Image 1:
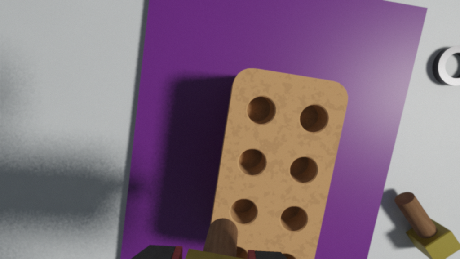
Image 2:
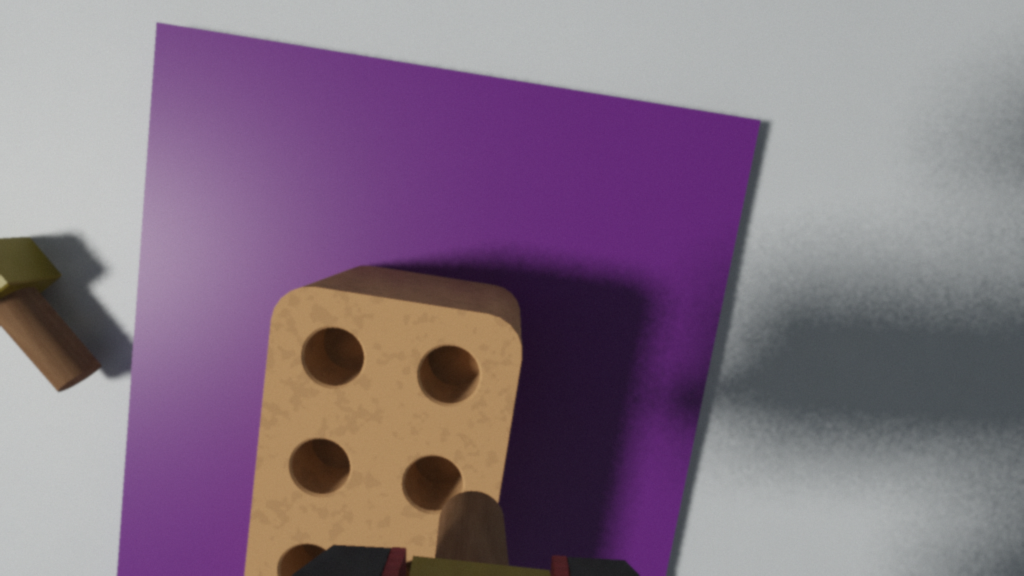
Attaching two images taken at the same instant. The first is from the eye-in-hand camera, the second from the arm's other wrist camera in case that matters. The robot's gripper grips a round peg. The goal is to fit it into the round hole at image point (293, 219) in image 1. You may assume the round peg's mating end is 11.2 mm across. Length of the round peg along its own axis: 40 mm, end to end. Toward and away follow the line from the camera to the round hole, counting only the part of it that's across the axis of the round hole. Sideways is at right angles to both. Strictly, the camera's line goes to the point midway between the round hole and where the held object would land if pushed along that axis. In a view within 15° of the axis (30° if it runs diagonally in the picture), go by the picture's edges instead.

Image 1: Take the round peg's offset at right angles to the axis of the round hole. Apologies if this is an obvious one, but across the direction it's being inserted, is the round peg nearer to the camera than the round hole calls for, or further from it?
nearer
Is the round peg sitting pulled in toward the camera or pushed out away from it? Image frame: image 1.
Pulled in toward the camera, 10.4 mm.
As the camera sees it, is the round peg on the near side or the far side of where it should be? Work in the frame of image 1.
the near side
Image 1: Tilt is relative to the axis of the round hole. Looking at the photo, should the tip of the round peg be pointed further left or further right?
It should be pointed further left.
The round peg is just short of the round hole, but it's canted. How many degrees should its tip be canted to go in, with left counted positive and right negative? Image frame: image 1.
+4°
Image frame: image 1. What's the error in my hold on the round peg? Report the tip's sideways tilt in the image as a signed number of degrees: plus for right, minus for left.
4°
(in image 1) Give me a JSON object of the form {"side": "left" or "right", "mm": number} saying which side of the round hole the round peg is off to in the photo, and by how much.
{"side": "left", "mm": 29.4}
